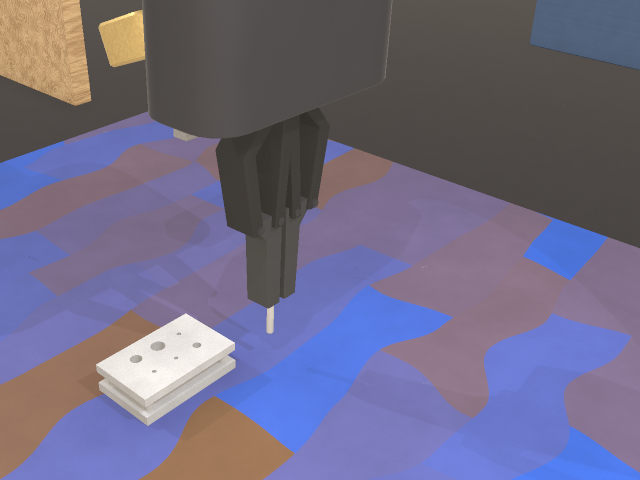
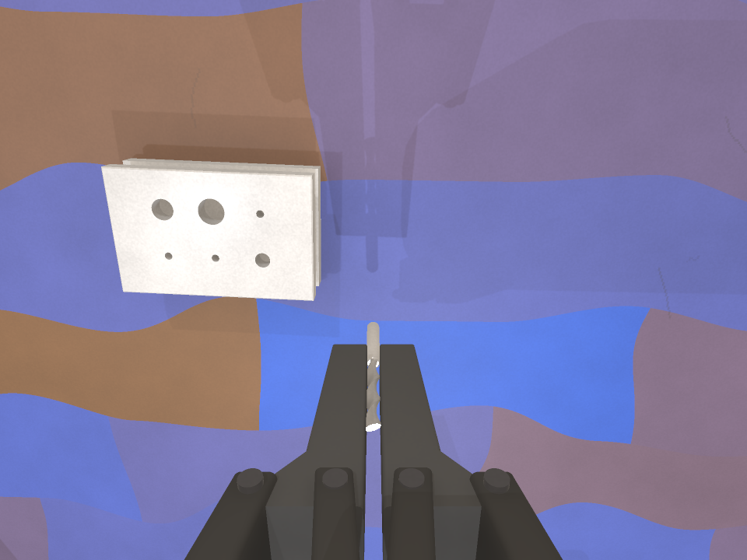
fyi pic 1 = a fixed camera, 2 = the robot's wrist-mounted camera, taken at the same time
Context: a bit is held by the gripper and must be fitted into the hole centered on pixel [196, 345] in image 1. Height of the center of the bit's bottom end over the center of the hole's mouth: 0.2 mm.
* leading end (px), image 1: (269, 332)
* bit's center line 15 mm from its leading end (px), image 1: (270, 310)
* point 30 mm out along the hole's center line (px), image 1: (194, 301)
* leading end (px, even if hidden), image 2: (373, 326)
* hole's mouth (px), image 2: (262, 260)
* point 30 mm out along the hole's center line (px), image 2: (234, 298)
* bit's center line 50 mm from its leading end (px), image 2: (373, 422)
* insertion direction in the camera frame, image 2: [0.04, -0.38, 0.93]
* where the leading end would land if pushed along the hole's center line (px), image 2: (373, 326)
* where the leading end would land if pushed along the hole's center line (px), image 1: (269, 332)
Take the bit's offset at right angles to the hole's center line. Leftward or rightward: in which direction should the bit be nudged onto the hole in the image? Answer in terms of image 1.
Leftward
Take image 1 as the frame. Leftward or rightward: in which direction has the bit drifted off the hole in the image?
Rightward
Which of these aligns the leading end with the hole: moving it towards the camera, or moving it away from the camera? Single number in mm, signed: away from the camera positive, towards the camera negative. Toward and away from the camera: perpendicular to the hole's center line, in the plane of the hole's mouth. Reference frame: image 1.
-9.0
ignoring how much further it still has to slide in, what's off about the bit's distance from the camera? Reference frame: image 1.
it's too far
